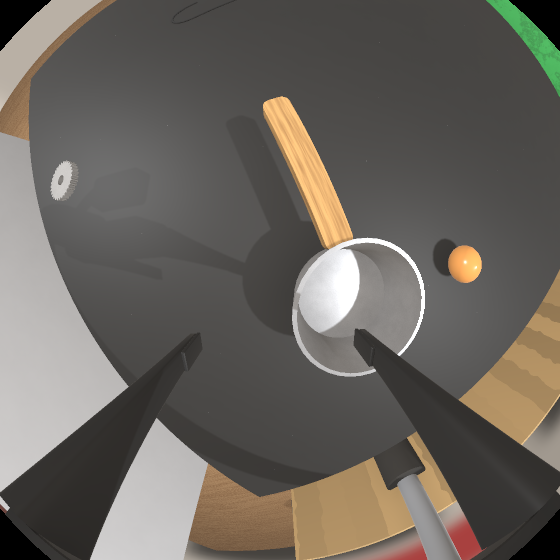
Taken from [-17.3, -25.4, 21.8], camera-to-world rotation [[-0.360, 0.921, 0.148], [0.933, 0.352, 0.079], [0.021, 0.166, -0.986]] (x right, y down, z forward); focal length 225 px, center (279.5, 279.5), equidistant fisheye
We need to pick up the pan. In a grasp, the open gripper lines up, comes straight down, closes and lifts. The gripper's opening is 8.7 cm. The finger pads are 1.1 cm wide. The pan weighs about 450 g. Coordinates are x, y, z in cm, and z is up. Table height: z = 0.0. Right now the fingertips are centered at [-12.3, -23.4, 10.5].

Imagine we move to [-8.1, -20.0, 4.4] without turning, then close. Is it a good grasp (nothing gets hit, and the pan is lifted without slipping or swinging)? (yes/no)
no

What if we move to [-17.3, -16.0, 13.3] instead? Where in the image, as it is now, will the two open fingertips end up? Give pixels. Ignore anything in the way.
[379, 324] and [494, 308]

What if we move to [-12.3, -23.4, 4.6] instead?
[223, 310] and [330, 308]

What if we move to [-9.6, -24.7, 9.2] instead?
[180, 358] and [311, 359]

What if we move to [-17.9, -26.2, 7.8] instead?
[199, 230] and [336, 227]
